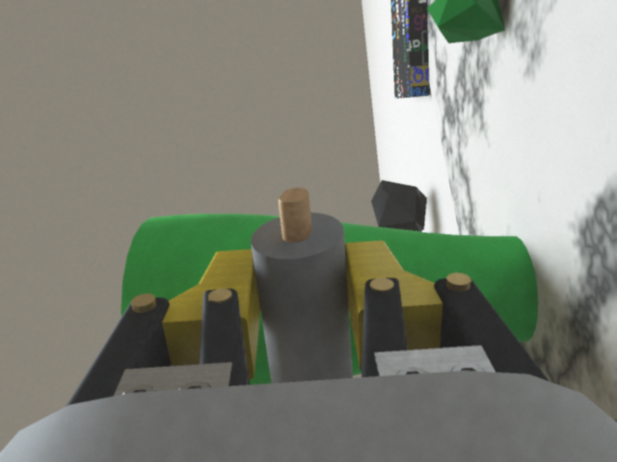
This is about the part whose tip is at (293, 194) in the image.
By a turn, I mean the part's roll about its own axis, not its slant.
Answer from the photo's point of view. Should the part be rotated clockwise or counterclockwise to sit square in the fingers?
Counterclockwise

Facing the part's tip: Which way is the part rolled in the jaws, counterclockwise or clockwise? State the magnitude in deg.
16° clockwise
